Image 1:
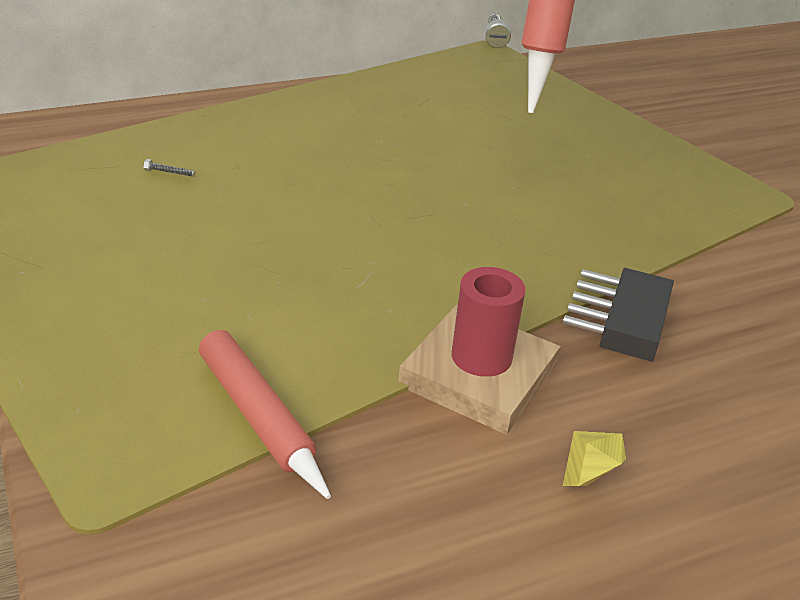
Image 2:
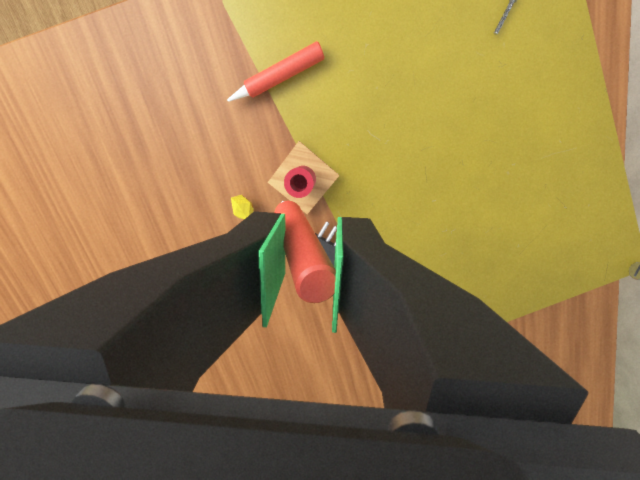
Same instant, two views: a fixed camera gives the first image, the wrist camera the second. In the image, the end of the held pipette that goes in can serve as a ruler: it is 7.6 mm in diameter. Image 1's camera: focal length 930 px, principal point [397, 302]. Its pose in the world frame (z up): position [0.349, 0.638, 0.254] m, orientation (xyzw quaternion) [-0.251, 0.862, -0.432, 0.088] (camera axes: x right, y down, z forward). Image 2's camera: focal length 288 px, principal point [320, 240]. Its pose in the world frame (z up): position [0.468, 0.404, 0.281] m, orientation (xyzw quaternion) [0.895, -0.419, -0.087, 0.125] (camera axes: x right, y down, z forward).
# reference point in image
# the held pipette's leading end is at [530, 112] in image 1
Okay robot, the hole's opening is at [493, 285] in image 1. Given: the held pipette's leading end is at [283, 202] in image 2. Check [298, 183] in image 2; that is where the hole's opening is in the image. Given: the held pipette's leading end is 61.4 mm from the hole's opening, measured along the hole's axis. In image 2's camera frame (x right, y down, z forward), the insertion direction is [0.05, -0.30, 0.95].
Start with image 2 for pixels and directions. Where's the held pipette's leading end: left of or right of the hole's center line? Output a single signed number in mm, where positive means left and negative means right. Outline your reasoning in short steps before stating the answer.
Tip at [283, 202], hole at [298, 183]
Gap along the axis ≈ 61.4 mm
Pushed straight in, it lands at [298, 187]
Its miss has a component of 0.5 px left
Scale that way ≈ 1.41 px/mm
Offset = 0.5 / 1.41 = 0.4 mm
Final answer: 0.4
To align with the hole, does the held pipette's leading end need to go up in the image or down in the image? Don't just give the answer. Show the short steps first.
Tip at [283, 202], hole at [298, 183]
Gap along the axis ≈ 61.4 mm
Pushed straight in, it lands at [298, 187]
Its miss has a component of 4.1 px down in the image
Scale that way ≈ 1.44 px/mm
Offset = 4.1 / 1.44 = 2.8 mm
Final answer: Up
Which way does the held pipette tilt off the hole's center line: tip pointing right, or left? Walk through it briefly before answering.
Tip at [283, 202]
50 mm back along its center line: [300, 243]
If it were straight, that would be at [257, 227]
The difference has a component of 40.9 px right
At about 2.89 px/mm, that's 40.9 / 2.89 = 14.2 mm
Its tail end leans asin(14.2 / 50) = 16° that way, so its tip points left
Final answer: Left
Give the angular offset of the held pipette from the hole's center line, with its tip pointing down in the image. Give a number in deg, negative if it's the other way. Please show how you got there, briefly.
Tip at [283, 202]
50 mm back along its center line: [300, 243]
If it were straight, that would be at [257, 227]
The difference has a component of 17.2 px down in the image
At about 2.79 px/mm, that's 17.2 / 2.79 = 6.2 mm
Its tail end leans asin(6.2 / 50) = 7° that way, so its tip points up in the image
Final answer: -7
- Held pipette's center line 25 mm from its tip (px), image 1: [548, 20]
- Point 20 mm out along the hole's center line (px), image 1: [501, 234]
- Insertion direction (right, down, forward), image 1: [-0.06, 0.79, 0.61]
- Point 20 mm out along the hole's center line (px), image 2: [294, 186]
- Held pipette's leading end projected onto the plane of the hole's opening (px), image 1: [501, 286]
